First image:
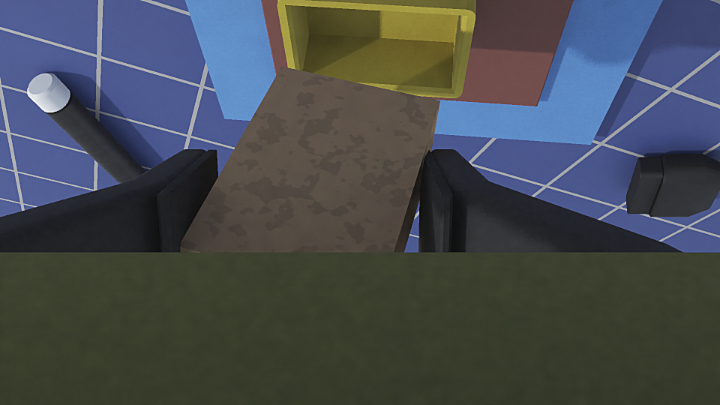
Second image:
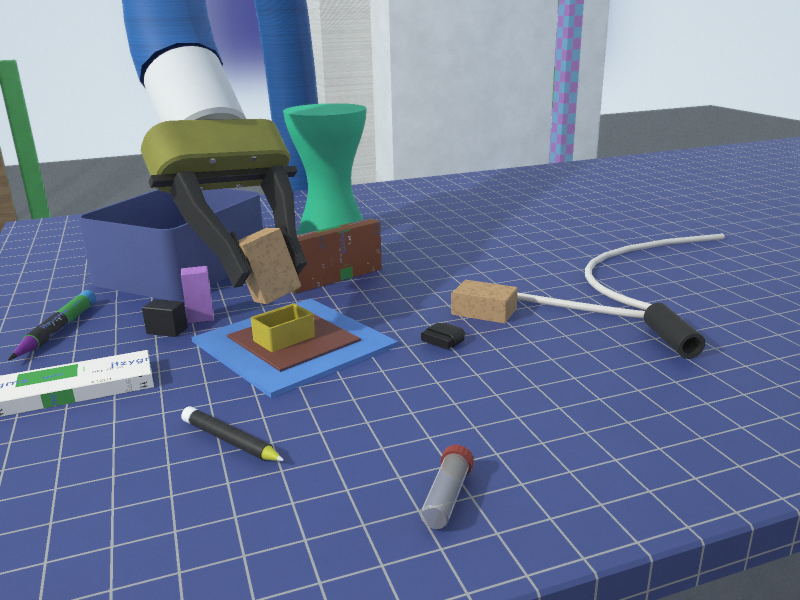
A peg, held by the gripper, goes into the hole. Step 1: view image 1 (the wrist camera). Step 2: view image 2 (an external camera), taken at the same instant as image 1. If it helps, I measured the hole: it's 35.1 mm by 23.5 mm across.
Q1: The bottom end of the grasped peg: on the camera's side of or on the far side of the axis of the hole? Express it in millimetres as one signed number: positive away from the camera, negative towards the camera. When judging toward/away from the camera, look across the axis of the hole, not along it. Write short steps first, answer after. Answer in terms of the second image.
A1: The second image: tip at [278, 294], hole at [282, 315]
The first image: tip at [358, 119], hole at [375, 52]
Let g be the gap along the axis, d the offset away from the second image's camera, and s the offset to the right in the second image
s ≈ -1.6 mm
In the second image it looks 15.9 mm out along the axis: 0.92 g + 0.4 d = 15.9
In the first image it looks 13.7 mm out along the axis: 0.76 g - 0.59 d + 0.28 s = 13.7
Solving: g = 17.8 mm, d = -1.1 mm
So: -1.1
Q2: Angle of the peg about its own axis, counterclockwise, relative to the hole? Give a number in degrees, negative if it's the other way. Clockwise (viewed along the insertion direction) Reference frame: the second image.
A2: -2
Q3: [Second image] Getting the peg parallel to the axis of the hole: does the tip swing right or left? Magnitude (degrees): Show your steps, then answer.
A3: Tip at [278, 294]
30 mm back along its center line: [263, 258]
If it were straight, that would be at [274, 257]
The difference has a component of 10.5 px left
At about 1.37 px/mm, that's 10.5 / 1.37 = 7.7 mm
Its back end leans asin(7.7 / 30) = 15° that way, so its tip points right
So: 15° left
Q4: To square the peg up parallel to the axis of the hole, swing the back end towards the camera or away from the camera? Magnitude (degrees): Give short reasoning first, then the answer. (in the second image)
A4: If it were straight, the peg would be seen about 68° from end-on
It's seen about 75° from end-on
Its back end leans 75 - 68 = 7° away from the camera, so its tip points towards the camera
So: 7° towards
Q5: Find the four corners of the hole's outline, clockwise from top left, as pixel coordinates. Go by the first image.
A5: [289, 8], [462, 18], [451, 91], [300, 81]
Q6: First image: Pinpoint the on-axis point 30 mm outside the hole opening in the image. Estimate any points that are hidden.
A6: [361, 170]
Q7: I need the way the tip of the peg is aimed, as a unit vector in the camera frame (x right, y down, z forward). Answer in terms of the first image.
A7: [0.27, -0.72, 0.64]
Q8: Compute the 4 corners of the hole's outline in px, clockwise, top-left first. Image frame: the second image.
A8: [254, 317], [293, 304], [309, 313], [270, 327]
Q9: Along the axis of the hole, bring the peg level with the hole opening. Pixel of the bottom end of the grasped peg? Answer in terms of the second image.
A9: [280, 316]
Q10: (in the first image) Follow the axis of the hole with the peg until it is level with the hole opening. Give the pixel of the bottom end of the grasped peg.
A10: [366, 52]
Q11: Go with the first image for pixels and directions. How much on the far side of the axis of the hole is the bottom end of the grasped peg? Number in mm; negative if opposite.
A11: 0.3
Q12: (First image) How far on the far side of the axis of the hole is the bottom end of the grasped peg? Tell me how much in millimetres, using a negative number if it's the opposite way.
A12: 0.3
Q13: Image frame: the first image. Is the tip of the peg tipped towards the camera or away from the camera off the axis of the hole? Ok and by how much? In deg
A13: 12° away
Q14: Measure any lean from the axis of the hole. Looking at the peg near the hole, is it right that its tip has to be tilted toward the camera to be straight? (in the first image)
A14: Yes
